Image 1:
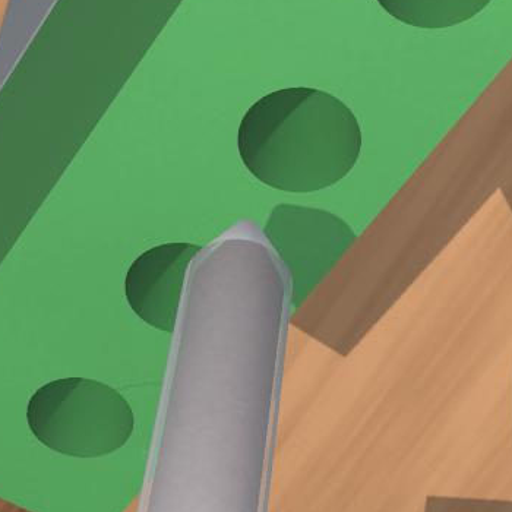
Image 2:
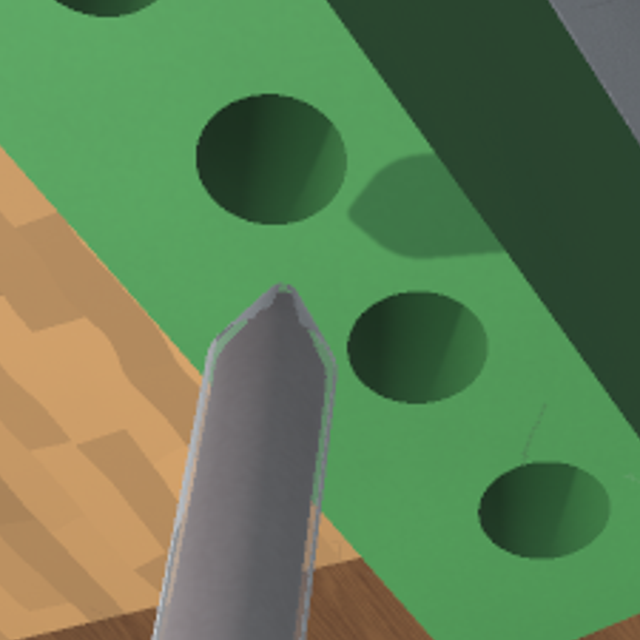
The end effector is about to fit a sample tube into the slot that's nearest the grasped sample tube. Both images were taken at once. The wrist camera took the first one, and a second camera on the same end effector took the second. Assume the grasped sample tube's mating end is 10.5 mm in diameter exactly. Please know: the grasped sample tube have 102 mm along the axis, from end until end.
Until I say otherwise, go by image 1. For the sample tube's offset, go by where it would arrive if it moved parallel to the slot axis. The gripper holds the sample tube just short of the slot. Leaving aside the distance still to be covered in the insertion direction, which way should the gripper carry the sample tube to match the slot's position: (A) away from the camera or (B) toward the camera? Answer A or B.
B

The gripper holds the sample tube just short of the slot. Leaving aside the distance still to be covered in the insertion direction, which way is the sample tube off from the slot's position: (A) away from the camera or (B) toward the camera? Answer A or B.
A

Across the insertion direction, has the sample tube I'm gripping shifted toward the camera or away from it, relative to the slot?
It has shifted away from the camera.

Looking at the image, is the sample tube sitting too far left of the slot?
Yes

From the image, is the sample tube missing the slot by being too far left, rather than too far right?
Yes

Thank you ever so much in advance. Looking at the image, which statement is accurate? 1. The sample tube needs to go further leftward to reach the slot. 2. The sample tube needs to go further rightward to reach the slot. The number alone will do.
2

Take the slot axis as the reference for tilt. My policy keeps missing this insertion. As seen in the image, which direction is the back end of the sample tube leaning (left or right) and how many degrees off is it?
Left, 3 degrees

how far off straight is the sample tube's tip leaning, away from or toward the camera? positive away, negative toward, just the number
+2°

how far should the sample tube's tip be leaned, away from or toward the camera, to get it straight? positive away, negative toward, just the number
-2°
